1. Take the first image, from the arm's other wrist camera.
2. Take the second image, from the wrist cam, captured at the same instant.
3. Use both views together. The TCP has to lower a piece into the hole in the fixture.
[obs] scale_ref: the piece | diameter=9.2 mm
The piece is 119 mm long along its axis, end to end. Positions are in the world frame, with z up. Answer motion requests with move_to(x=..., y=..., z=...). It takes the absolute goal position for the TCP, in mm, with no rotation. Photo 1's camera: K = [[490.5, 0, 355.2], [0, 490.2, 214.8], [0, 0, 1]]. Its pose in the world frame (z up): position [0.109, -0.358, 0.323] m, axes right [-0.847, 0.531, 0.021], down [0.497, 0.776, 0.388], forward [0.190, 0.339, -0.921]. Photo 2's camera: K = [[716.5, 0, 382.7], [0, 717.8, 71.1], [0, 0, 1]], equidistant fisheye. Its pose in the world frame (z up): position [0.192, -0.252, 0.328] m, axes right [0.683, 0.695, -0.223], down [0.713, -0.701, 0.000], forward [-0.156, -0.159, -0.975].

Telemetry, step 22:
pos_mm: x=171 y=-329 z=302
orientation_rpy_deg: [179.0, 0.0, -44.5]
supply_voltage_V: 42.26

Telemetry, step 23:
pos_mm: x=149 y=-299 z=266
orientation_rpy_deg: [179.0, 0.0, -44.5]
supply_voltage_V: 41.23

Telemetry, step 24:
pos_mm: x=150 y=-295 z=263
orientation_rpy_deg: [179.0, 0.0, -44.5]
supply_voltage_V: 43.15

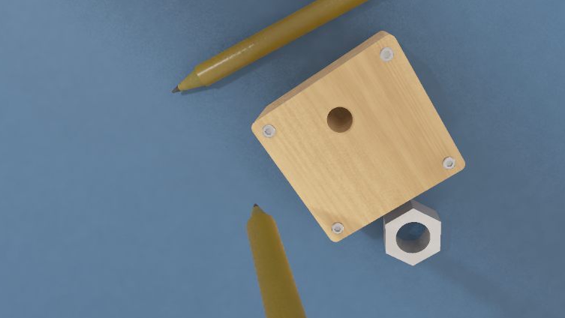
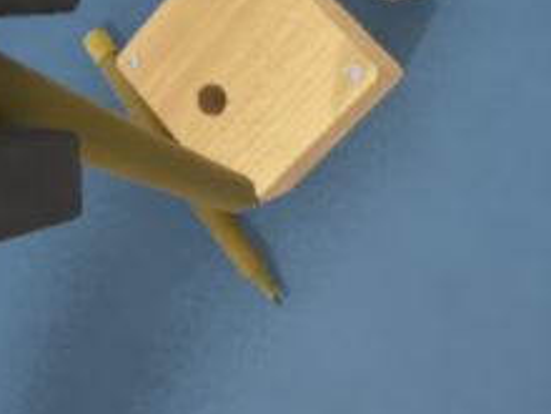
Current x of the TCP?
150 mm
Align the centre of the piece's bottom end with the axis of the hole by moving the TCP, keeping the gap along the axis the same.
move_to(x=114, y=-299, z=263)
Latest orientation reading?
[179.0, 0.0, -44.5]
